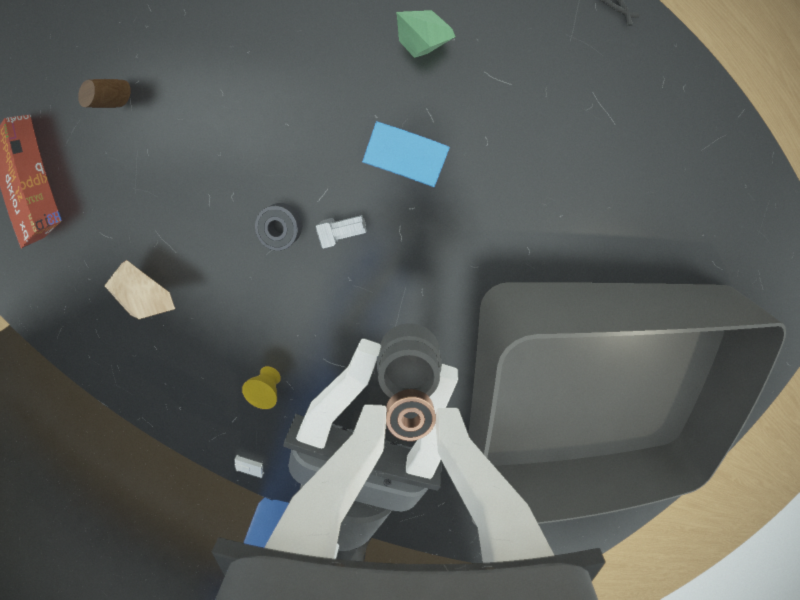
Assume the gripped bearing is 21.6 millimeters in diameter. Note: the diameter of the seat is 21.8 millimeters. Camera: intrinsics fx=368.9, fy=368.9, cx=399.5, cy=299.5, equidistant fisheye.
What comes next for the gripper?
Tilt the gripped bearing's back end 3° to the left and 7° further from the camera, pivoting on its leading end. Shift the gripped bearing 0.6 mm to the left and 16.4 mm nearer to the camera. Then slide it straight in.
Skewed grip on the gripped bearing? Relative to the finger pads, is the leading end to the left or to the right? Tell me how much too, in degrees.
left, 3°
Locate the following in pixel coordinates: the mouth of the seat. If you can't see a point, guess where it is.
(409, 377)
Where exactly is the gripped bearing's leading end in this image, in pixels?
(410, 410)
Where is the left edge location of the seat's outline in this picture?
(384, 377)
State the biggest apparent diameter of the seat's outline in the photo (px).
50 px
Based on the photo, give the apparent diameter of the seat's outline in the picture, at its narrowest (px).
43 px
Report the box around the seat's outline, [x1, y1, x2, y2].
[384, 355, 434, 398]
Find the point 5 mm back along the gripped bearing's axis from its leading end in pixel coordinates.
(410, 415)
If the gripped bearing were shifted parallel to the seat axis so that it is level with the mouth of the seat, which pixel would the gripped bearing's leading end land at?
(410, 408)
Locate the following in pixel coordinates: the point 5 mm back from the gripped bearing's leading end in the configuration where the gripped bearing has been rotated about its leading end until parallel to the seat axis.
(410, 417)
